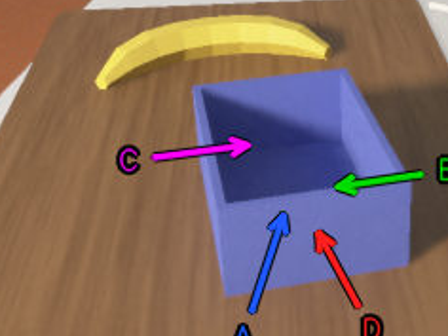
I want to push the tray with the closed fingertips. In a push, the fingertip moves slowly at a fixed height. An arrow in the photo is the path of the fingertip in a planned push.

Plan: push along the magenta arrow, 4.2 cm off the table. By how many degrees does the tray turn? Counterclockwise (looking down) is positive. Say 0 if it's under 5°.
0
